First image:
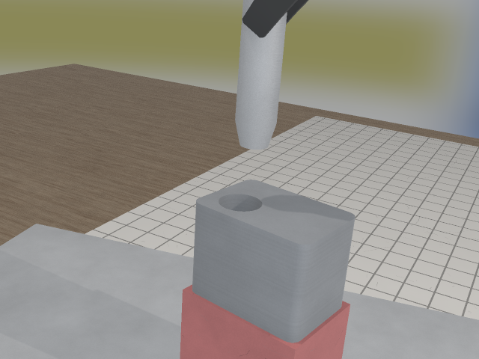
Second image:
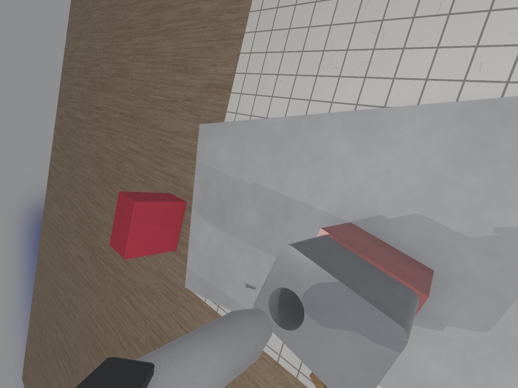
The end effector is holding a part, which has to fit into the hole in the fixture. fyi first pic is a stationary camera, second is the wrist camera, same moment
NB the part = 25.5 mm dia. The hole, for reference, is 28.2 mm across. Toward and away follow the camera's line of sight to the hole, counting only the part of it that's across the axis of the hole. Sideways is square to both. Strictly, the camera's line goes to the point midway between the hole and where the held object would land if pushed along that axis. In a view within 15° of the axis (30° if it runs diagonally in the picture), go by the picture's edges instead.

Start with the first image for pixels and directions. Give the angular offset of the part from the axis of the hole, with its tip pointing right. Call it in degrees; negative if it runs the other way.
0
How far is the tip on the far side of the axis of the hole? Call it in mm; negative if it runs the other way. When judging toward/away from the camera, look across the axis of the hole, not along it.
4.0
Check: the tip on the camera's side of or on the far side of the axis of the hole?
far side
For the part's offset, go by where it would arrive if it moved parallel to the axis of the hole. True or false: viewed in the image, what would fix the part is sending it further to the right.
False
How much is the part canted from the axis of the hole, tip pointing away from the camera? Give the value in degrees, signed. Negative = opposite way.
0
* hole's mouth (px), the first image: [240, 202]
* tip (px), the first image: [253, 145]
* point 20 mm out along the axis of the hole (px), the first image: [242, 173]
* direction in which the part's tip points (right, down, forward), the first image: [-0.07, 0.93, 0.35]
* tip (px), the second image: [259, 325]
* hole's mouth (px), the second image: [285, 308]
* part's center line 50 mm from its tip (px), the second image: [184, 373]
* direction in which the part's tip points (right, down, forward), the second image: [0.59, 0.03, 0.81]
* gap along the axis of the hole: 37.5 mm
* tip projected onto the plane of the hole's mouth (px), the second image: [292, 303]
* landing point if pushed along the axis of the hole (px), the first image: [249, 200]
